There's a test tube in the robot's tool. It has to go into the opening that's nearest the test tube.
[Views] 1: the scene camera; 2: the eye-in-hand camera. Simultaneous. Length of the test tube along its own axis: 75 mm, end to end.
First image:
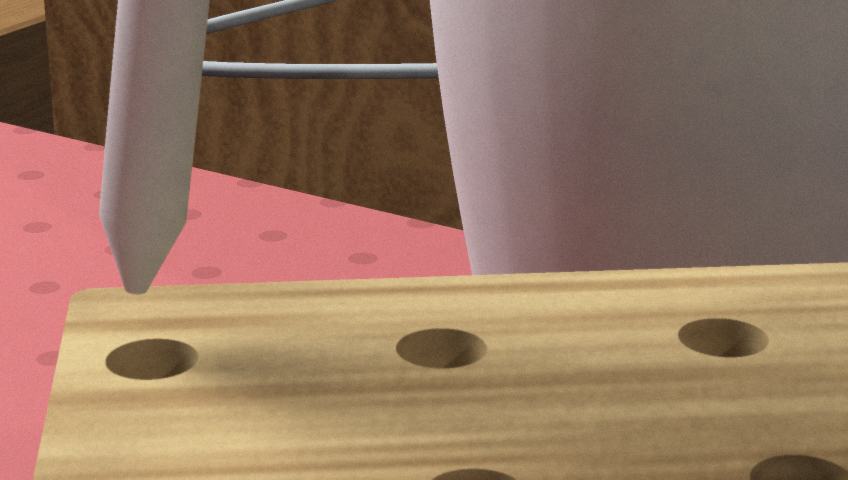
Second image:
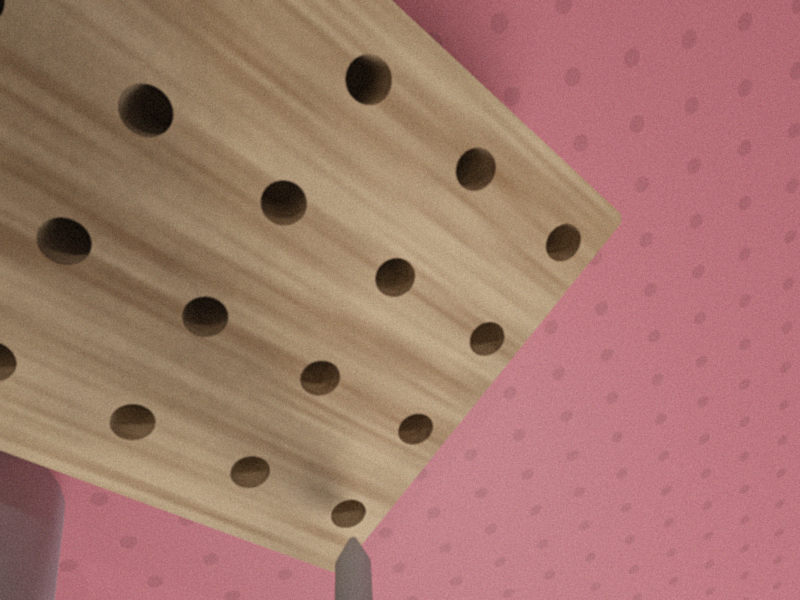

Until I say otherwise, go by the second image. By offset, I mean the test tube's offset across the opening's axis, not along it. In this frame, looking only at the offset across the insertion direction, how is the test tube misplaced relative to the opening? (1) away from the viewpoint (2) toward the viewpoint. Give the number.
1
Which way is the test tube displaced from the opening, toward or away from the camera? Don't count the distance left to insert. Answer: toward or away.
away
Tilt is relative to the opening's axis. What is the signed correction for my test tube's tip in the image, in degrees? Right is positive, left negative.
-9°
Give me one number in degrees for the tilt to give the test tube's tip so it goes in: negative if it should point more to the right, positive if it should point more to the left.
+9°
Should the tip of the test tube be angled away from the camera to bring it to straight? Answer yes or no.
no
